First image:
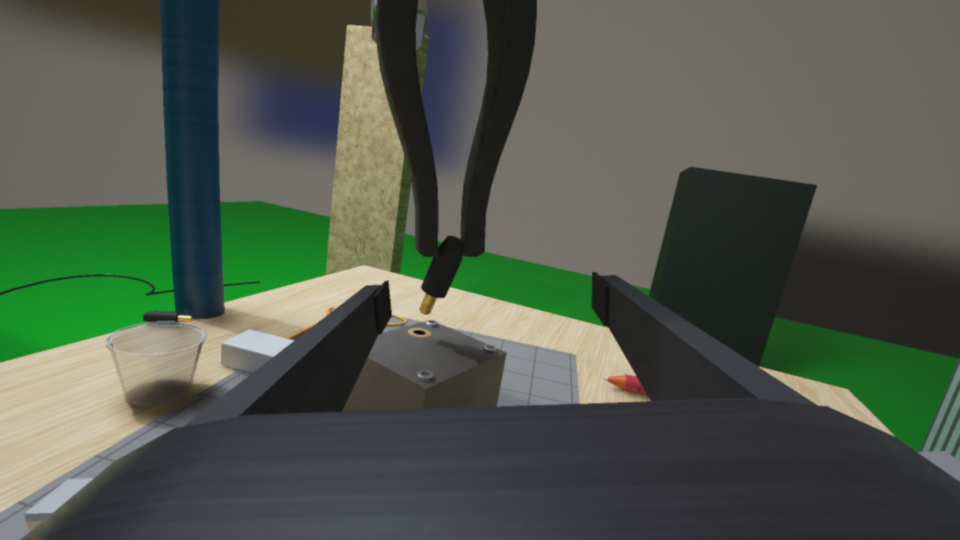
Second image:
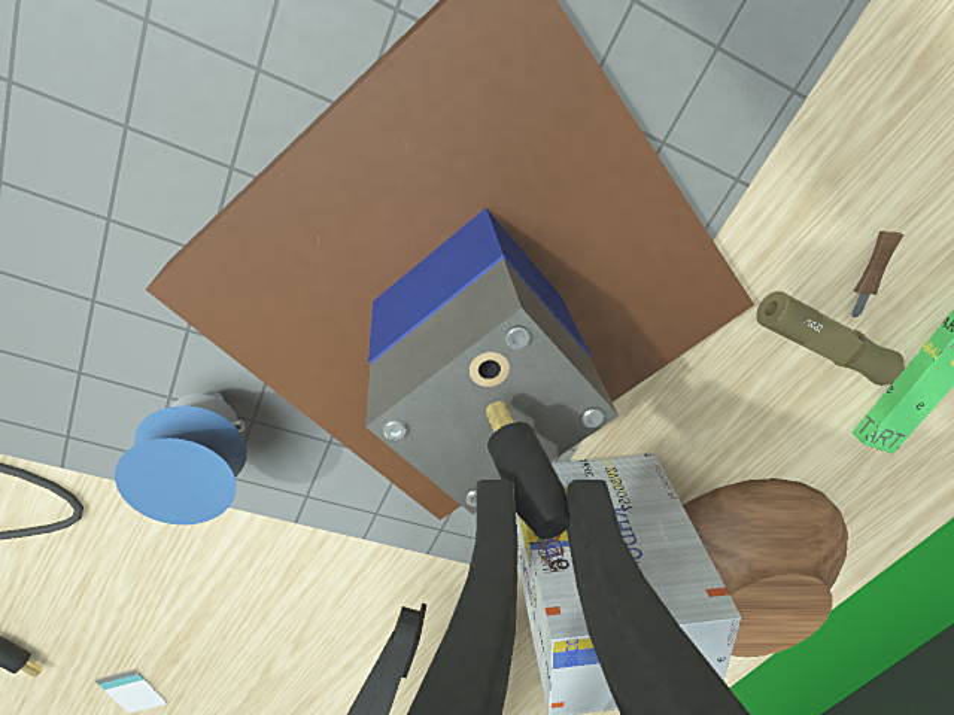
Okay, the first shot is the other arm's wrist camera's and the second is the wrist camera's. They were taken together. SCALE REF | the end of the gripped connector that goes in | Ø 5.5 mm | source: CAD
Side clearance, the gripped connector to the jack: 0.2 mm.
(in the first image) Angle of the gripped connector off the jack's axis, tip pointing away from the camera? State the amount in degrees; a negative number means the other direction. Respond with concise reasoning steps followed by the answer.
If it were straight, the gripped connector would be seen about 71° from end-on
It's seen about 64° from end-on
Its rear end leans 71 - 64 = 7° towards the camera, so its tip points away from the camera
Answer: 7

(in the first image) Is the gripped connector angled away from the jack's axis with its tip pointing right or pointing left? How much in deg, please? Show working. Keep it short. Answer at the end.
Tip at (424, 312)
30 mm back along its center line: (450, 252)
If it were straight, that would be at (433, 245)
The difference has a component of 17.5 px right
At about 2.4 px/mm, that's 17.5 / 2.4 = 7.3 mm
Its rear end leans asin(7.3 / 30) = 14° that way, so its tip points left
Answer: 14° left

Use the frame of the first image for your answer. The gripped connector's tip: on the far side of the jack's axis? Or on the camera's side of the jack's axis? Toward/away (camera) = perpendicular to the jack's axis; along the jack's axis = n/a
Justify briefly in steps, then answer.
The first image: tip at (424, 312), jack at (419, 332)
The second image: tip at (495, 407), jack at (489, 369)
Let g be the gap along the axis, d the offset away from the first image's camera, and s the offset to the right in the first image
s ≈ 0.9 mm
In the first image it looks 8.8 mm out along the axis: 0.93 g + 0.37 d = 8.8
In the second image it looks 9.3 mm out along the axis: 0.54 g - 0.78 d + 0.31 s = 9.3
Solving: g = 11.0 mm, d = -3.9 mm
Answer: camera's side
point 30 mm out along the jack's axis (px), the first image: (428, 268)
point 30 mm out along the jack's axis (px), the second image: (505, 442)
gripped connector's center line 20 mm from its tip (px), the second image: (524, 468)
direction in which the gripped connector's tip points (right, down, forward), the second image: [-0.31, -0.63, 0.71]
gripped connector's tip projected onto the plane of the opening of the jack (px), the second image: (489, 382)
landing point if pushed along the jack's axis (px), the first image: (420, 336)
